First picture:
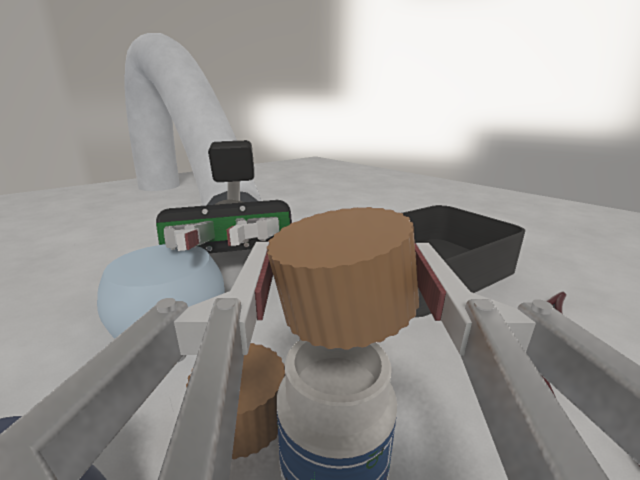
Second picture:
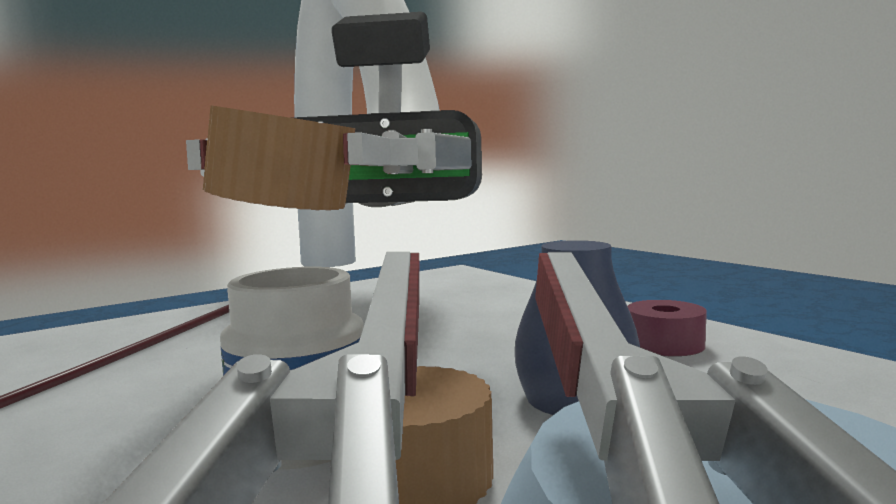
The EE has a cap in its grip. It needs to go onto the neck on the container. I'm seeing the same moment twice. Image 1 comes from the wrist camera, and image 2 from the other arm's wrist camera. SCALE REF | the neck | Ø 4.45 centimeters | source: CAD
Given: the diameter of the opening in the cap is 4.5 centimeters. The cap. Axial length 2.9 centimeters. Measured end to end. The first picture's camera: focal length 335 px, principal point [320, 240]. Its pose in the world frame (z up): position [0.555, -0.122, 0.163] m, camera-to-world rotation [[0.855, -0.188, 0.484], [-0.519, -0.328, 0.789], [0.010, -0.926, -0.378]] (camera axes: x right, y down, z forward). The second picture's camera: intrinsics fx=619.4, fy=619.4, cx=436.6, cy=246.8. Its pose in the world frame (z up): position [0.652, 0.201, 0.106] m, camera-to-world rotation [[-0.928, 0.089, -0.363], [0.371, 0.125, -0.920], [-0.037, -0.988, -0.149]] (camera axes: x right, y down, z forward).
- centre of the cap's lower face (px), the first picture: [350, 302]
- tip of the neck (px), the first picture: [337, 360]
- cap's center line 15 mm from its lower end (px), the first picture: [344, 268]
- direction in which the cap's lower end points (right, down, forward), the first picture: [0.18, 0.90, 0.39]
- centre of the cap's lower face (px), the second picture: [275, 197]
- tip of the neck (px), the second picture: [289, 277]
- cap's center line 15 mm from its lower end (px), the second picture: [280, 157]
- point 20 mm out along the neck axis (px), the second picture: [285, 223]
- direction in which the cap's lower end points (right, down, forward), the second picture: [-0.15, 0.97, 0.16]
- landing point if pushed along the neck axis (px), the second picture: [281, 276]
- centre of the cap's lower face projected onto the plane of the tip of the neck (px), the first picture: [347, 363]
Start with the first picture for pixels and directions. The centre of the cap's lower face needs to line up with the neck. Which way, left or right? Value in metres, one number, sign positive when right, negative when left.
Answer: -0.004
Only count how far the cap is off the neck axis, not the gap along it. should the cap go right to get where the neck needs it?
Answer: no
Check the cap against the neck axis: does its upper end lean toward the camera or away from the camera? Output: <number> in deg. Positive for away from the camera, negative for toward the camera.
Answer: -2
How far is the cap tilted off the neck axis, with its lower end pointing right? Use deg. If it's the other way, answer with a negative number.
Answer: 11
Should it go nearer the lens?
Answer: No
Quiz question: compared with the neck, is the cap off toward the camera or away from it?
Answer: Toward it
